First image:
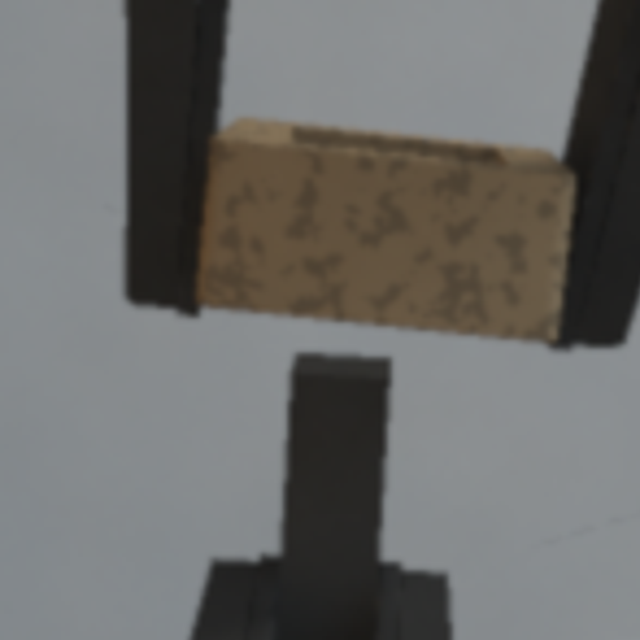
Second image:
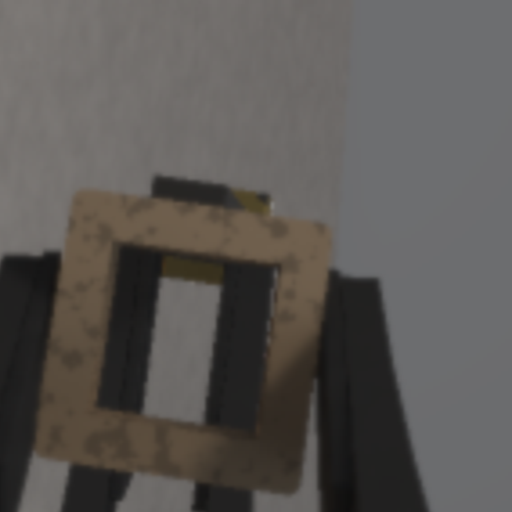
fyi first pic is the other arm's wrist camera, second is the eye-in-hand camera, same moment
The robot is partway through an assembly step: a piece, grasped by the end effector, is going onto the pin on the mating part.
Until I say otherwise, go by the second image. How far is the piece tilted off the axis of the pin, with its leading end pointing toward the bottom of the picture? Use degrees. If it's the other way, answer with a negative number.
1
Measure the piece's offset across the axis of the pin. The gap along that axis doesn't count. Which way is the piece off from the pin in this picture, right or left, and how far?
Right, 1.0 mm
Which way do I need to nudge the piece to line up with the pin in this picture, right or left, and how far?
Left, 1.0 mm
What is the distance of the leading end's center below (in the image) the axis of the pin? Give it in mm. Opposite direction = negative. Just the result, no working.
13.6
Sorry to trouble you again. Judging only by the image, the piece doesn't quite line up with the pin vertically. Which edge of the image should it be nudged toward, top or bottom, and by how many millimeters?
Top, 13.6 mm
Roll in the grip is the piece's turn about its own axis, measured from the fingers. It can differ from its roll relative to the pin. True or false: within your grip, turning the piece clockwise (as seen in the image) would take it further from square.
True
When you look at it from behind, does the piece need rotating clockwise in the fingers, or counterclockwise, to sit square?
counterclockwise
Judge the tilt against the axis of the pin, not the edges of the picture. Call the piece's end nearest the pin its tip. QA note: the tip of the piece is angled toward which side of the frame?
Left
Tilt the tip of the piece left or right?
Right
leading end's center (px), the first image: [378, 298]
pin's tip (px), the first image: [342, 365]
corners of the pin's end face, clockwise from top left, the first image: [296, 351], [392, 357], [391, 379], [289, 372]
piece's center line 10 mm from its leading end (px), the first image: [390, 178]
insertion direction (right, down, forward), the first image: [-0.06, 0.99, 0.13]
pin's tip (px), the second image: [184, 217]
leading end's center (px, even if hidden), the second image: [187, 337]
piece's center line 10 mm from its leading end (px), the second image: [185, 338]
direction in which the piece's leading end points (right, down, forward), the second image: [0.01, 0.21, 0.98]
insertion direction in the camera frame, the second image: [0.05, 0.19, 0.98]
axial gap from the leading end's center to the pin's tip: 8.7 mm
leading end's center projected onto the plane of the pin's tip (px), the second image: [192, 335]
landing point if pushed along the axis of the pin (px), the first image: [372, 401]
